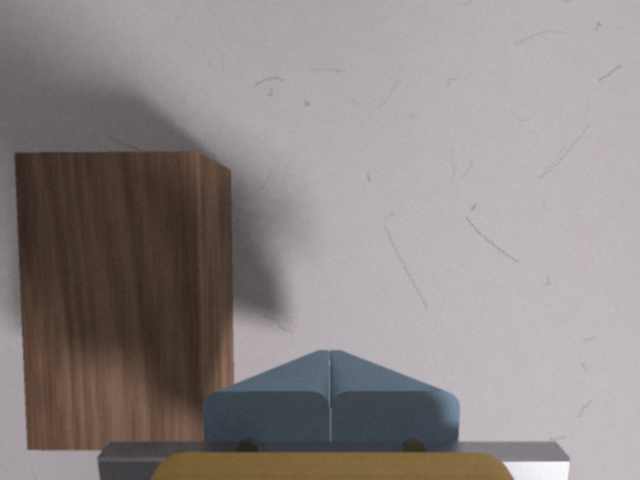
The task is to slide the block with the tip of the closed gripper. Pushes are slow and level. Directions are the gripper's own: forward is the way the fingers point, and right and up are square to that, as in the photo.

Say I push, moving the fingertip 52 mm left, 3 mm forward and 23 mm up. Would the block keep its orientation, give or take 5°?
Yes.

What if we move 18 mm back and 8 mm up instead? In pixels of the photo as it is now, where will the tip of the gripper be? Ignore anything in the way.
(329, 375)

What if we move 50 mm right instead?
(473, 370)

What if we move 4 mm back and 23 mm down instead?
(330, 436)
